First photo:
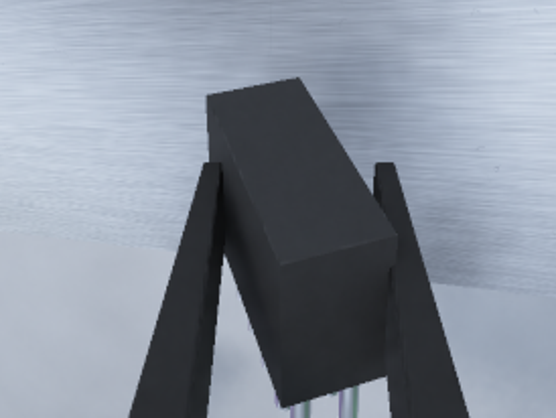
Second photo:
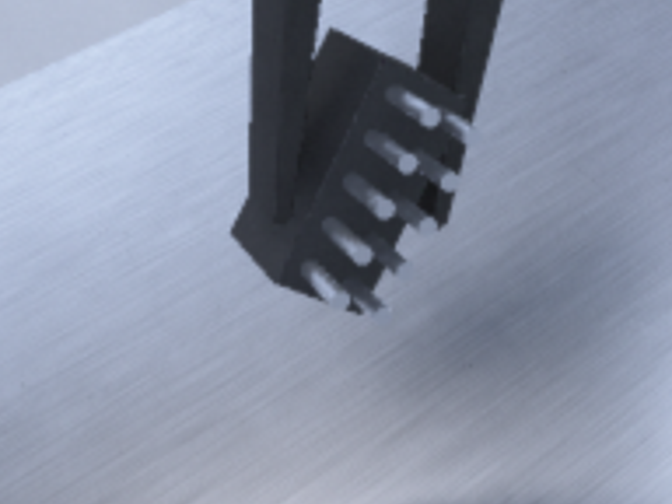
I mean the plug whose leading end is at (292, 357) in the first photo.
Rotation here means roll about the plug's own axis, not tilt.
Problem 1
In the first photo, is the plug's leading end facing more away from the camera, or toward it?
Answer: Away

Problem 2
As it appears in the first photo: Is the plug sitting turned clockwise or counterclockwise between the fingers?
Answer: Counterclockwise

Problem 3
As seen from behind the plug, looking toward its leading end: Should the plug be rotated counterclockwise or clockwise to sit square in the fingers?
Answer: Clockwise
